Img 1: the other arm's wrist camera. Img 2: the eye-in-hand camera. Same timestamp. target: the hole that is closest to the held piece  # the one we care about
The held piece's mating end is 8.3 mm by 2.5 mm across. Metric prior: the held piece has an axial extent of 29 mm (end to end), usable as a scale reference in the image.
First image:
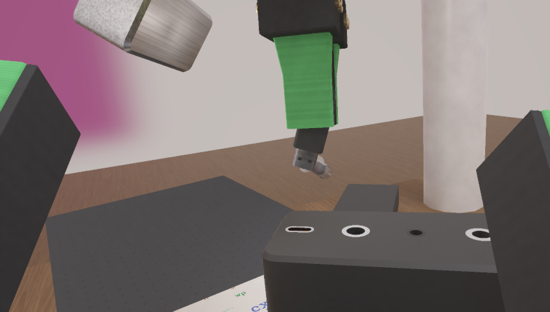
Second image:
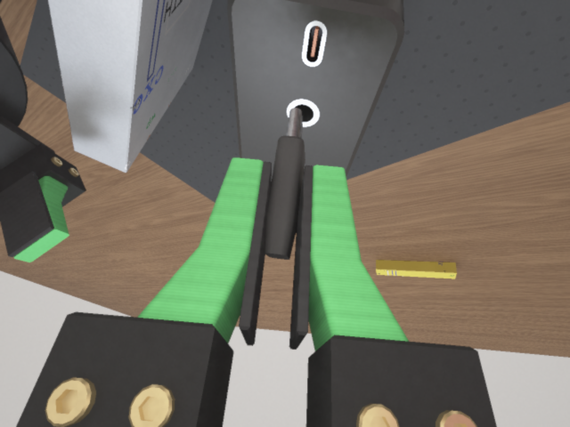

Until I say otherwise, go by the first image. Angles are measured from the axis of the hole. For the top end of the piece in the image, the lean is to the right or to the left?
right

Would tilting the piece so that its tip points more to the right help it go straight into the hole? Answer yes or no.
yes

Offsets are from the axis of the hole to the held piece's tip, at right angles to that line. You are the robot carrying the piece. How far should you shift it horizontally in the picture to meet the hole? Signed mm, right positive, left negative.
-2.9 mm

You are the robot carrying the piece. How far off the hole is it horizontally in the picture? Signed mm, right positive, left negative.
+2.9 mm
